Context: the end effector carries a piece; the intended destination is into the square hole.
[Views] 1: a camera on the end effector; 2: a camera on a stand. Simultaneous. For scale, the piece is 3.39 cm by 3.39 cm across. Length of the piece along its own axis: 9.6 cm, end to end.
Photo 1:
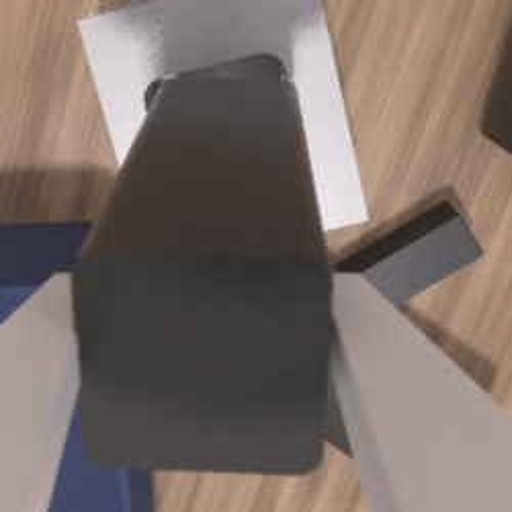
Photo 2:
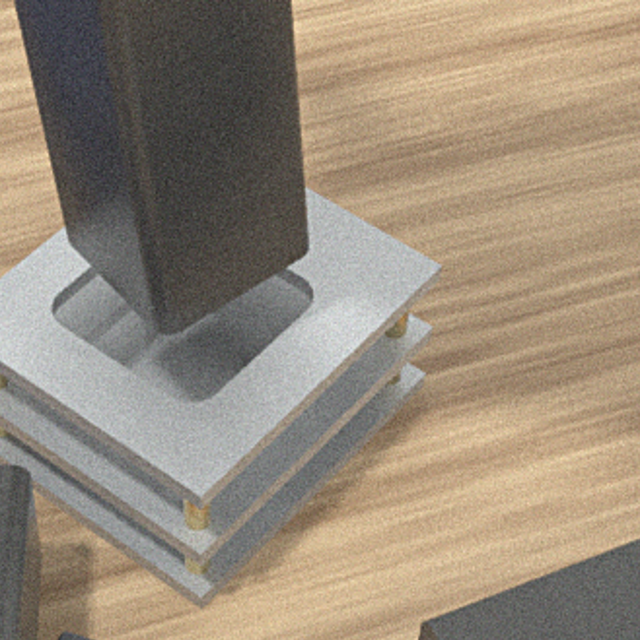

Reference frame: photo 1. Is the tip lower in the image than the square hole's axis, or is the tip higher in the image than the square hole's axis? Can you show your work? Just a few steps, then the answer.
Tip at (227,144), square hole at (226,135)
Gap along the axis ≈ 15.5 mm
Pushed straight in, it lands at (226,131)
Its miss has a component of 4.1 px up in the image
Scale that way ≈ 3.63 px/mm
Offset = 4.1 / 3.63 = 1.1 mm
Final answer: higher
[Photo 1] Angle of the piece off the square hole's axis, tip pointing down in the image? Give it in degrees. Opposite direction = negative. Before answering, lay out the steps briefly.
Tip at (227,144)
50 mm back along its center line: (217,228)
If it were straight, that would be at (230,207)
The difference has a component of 20.9 px down in the image
At about 5.04 px/mm, that's 20.9 / 5.04 = 4.1 mm
Its back end leans asin(4.1 / 50) = 5° that way, so its tip points up in the image
Final answer: -5
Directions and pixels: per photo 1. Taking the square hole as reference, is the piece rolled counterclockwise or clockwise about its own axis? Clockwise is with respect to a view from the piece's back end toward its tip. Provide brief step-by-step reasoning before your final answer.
Across its tip, its midline runs from (159,143) to (295,146)
Matched to the square hole, that would run from (162,159) to (294,129)
So it's rolled about 14° clockwise
Final answer: clockwise
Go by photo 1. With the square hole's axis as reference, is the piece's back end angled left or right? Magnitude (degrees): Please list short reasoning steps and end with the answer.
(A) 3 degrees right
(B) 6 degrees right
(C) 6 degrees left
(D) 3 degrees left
Tip at (227,144)
50 mm back along its center line: (217,228)
If it were straight, that would be at (230,207)
The difference has a component of 12.7 px left
At about 5.31 px/mm, that's 12.7 / 5.31 = 2.4 mm
Its back end leans asin(2.4 / 50) = 3° that way, so its tip points right
Final answer: D
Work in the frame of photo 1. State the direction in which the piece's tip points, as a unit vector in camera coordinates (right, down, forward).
[0.06, -0.33, 0.94]
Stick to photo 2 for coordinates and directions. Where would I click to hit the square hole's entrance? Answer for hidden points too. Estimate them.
(183,301)
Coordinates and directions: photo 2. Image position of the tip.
(187,241)
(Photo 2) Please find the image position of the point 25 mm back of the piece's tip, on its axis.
(172,141)
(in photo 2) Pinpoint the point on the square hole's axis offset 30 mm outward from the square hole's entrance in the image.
(181,186)
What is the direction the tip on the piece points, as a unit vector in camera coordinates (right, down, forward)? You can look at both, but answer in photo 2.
[0.08, 0.59, 0.80]
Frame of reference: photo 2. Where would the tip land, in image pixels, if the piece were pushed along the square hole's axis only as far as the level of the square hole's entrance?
(188,298)
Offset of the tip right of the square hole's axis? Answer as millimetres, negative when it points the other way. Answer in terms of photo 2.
+0.9
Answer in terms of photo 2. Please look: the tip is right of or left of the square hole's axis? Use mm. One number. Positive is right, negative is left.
+0.9
